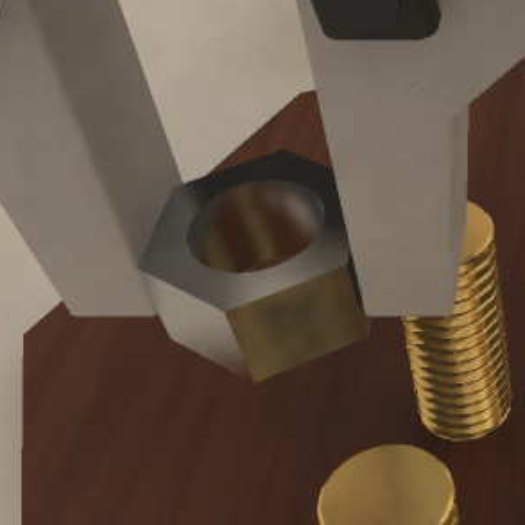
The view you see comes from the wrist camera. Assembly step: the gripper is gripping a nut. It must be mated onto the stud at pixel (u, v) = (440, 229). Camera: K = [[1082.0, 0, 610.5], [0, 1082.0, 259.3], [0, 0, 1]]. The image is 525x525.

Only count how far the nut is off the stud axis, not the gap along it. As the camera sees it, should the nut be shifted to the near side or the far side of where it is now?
the far side

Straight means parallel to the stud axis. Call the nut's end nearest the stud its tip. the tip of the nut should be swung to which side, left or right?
left

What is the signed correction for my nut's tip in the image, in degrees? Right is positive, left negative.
-3°

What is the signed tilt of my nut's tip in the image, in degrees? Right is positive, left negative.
3°

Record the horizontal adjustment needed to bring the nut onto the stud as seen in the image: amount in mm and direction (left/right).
14.2 mm right

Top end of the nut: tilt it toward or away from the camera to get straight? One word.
away

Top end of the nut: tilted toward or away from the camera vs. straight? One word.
toward

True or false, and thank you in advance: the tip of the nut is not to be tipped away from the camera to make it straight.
True
